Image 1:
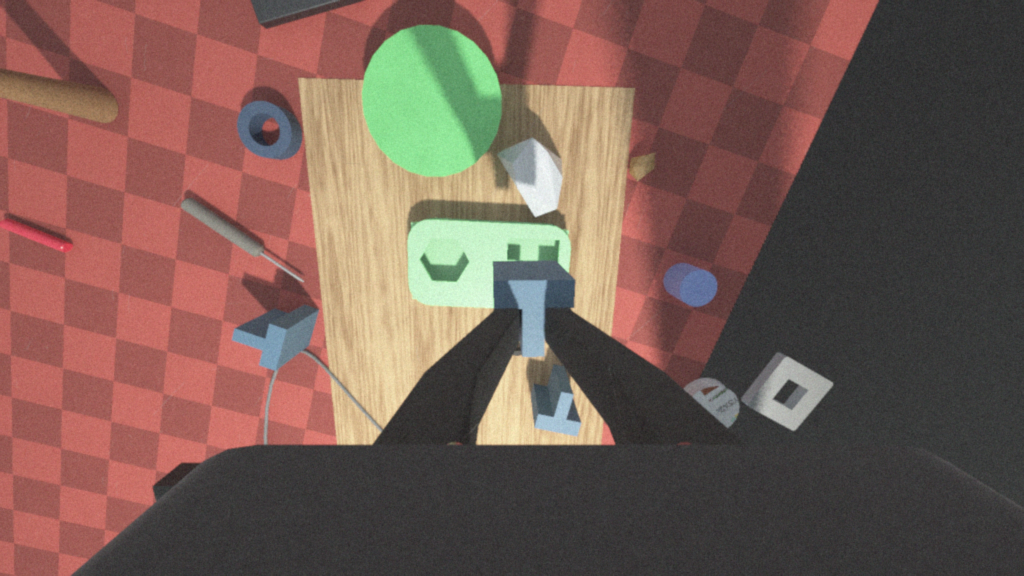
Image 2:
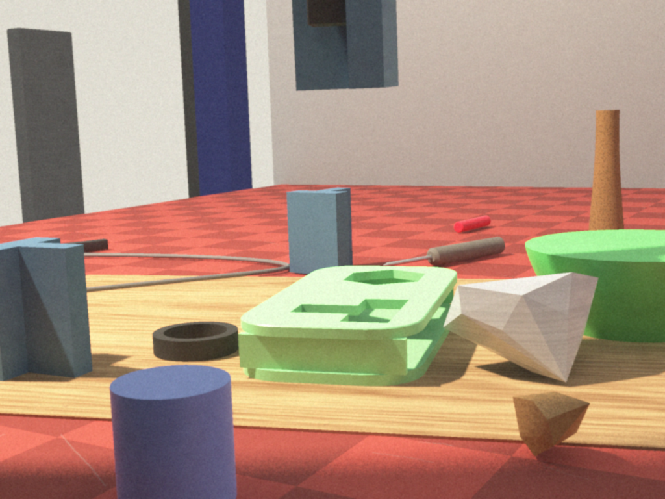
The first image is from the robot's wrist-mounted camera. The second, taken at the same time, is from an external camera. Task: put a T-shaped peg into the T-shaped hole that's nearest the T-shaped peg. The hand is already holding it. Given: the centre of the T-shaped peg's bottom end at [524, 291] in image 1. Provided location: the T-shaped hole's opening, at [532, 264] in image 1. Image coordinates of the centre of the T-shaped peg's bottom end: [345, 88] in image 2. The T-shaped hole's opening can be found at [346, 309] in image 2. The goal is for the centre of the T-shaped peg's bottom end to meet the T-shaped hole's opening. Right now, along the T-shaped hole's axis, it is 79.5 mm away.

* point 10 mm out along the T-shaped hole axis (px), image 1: [533, 267]
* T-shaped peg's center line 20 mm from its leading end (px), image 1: [527, 301]
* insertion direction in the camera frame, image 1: [-0.02, -0.24, 0.97]
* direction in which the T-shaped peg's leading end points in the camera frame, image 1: [-0.05, -0.25, 0.97]
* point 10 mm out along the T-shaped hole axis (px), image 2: [345, 282]
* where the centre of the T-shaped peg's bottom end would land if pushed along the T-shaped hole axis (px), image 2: [351, 303]
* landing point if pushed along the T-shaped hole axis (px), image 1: [519, 264]
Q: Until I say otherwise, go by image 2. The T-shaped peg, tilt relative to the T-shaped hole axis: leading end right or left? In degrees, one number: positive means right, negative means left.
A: 1
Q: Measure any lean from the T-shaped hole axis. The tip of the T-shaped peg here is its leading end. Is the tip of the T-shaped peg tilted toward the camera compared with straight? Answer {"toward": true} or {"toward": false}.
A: {"toward": false}
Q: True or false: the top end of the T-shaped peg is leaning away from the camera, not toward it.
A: False
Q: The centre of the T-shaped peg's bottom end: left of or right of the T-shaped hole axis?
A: right
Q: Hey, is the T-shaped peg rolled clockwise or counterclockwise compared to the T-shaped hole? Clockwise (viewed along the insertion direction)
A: counterclockwise
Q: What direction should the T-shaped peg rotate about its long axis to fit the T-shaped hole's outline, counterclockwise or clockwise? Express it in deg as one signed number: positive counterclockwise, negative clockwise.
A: -3
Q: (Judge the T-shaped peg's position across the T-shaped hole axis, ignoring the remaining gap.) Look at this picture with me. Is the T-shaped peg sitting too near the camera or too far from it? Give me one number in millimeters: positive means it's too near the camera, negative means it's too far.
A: -9.7 mm
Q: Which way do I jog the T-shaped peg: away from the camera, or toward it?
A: toward
